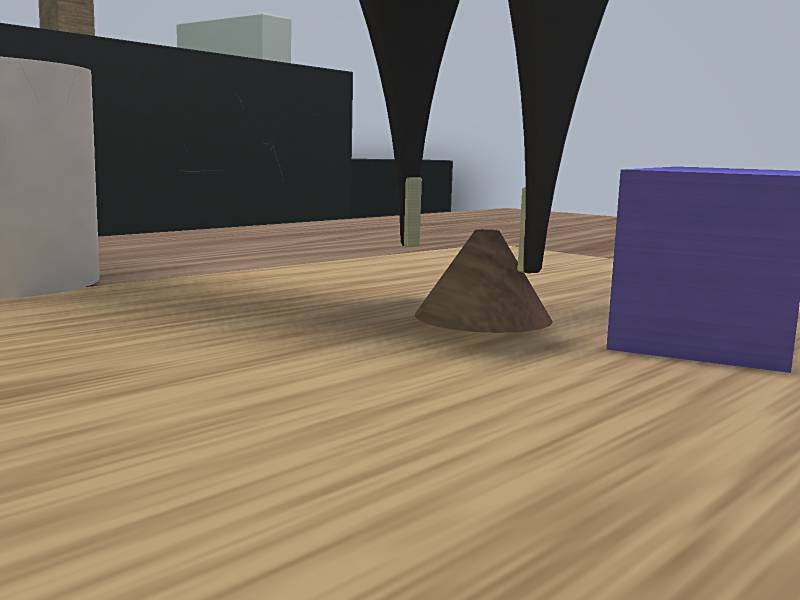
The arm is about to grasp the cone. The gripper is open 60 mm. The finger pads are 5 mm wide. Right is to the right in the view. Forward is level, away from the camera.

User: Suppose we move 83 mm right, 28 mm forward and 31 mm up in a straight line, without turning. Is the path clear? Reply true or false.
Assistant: false
